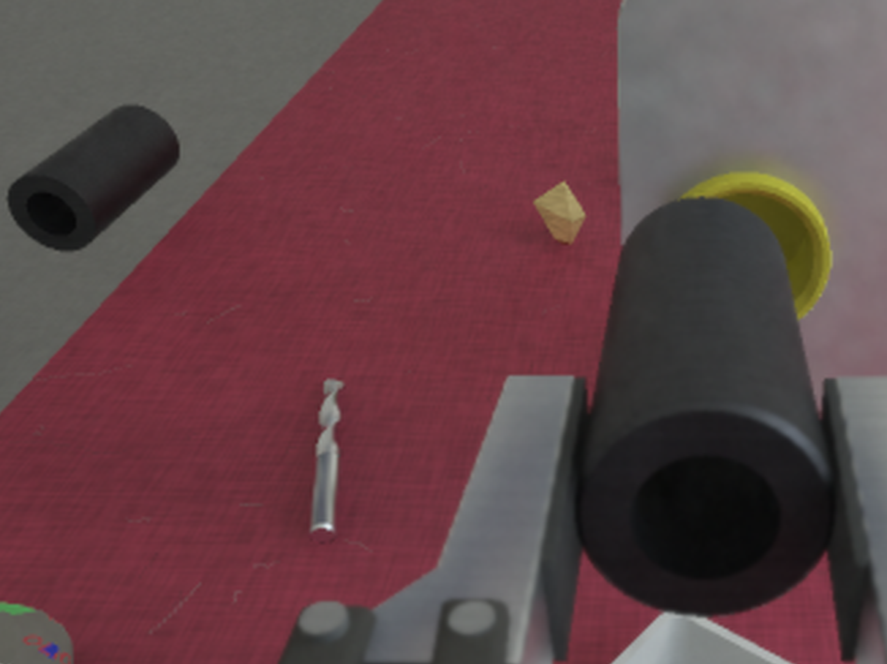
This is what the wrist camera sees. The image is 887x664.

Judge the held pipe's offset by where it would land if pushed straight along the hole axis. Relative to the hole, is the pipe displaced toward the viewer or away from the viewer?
Toward the viewer
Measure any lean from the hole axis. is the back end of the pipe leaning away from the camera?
no
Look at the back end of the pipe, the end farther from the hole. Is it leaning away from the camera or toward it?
Toward it
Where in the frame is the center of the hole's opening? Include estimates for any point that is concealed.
(743, 265)
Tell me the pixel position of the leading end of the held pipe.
(701, 280)
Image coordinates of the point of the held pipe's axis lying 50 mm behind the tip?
(703, 397)
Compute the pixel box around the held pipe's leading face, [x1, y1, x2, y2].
[617, 197, 786, 357]
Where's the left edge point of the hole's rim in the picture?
(671, 268)
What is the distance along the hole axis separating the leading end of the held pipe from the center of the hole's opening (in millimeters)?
37.4 mm
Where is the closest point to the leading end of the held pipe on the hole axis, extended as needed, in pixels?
(749, 348)
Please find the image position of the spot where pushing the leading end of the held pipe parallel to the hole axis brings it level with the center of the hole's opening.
(701, 202)
